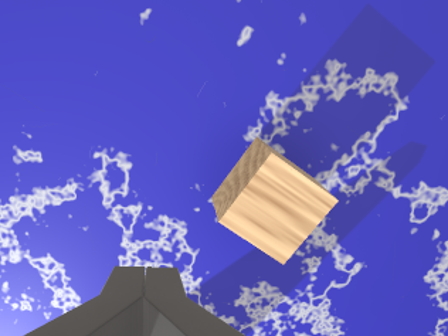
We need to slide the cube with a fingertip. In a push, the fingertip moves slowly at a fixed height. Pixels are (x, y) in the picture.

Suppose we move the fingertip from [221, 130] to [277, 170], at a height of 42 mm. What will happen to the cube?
It slides, and turns clockwise by about 30° (seen from above).
